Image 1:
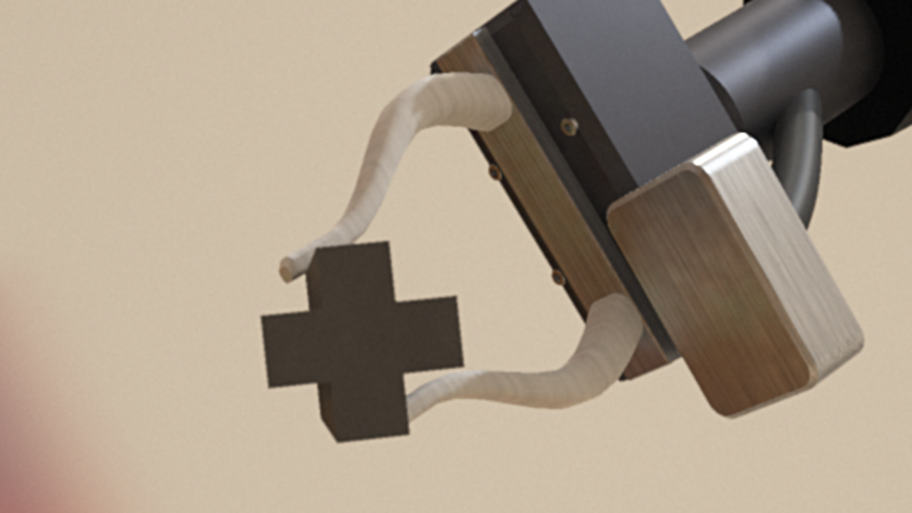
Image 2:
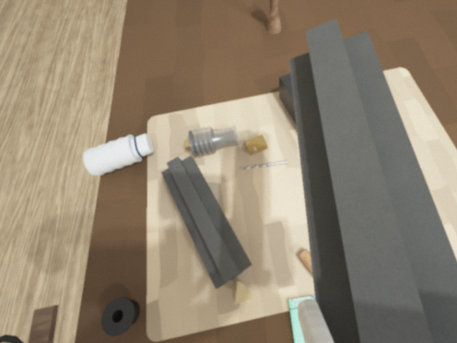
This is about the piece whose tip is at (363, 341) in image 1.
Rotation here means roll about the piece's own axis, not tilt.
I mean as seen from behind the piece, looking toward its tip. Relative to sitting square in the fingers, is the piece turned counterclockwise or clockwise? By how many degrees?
25 degrees counterclockwise
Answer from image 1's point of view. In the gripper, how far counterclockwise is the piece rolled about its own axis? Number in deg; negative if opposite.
-25
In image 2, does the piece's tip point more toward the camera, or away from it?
away
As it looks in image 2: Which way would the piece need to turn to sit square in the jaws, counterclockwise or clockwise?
clockwise
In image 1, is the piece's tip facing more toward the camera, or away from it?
toward
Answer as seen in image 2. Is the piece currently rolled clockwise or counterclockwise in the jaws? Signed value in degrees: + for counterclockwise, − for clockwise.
25
